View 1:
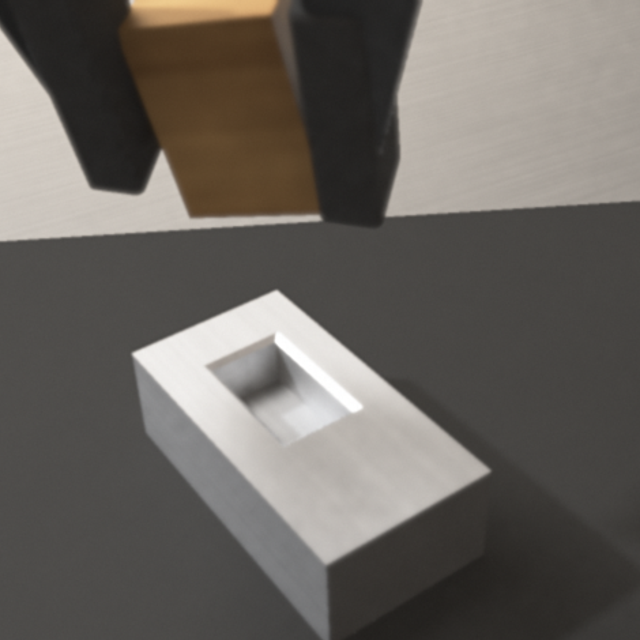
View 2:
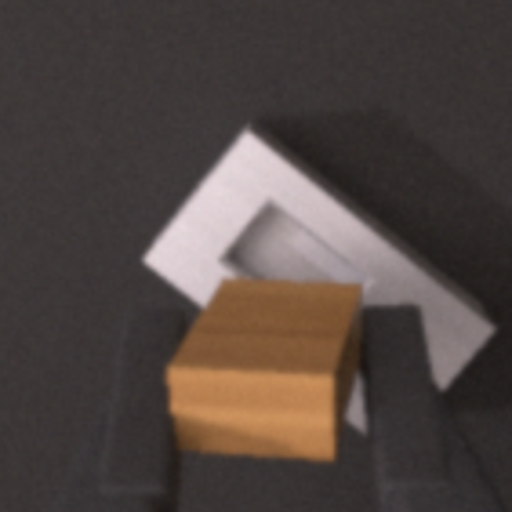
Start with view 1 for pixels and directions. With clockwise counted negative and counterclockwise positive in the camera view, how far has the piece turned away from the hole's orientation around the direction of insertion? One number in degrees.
+39.6°

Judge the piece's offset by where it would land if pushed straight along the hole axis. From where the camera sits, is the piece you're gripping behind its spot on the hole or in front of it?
Behind

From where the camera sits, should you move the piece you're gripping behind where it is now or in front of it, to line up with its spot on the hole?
In front

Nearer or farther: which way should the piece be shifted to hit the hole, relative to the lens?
Nearer

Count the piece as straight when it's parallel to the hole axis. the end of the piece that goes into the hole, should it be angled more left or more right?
left

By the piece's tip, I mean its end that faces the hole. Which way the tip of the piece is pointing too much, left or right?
It points too much to the right.

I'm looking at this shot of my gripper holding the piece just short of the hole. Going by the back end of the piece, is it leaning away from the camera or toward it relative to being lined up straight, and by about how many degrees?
Toward the camera, 5.0°

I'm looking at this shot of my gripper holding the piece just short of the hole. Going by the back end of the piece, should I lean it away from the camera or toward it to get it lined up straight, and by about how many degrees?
Away from the camera, 5.0°
